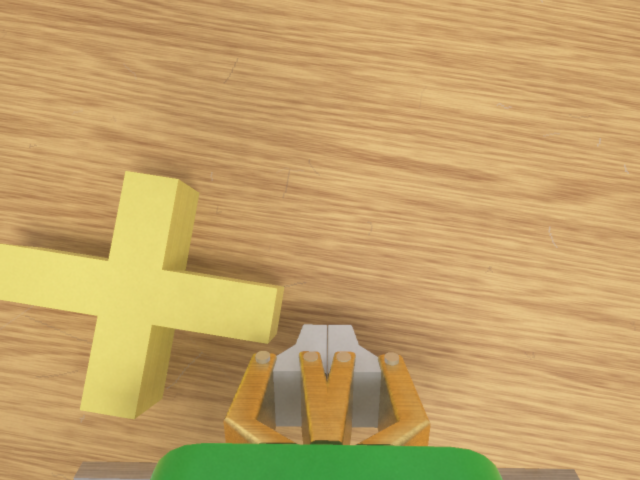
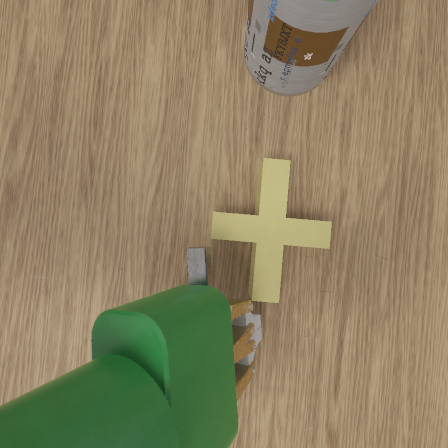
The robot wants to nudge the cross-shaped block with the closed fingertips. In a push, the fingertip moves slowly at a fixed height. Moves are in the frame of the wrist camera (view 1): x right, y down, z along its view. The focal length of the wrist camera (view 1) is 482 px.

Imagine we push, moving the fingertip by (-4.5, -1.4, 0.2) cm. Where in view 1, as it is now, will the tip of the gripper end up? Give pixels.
(205, 312)

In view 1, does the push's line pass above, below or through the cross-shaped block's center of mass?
Through it

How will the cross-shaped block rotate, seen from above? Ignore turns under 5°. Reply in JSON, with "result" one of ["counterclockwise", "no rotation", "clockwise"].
{"result": "no rotation"}

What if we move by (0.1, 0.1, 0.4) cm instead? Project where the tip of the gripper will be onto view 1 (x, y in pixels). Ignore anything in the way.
(331, 350)
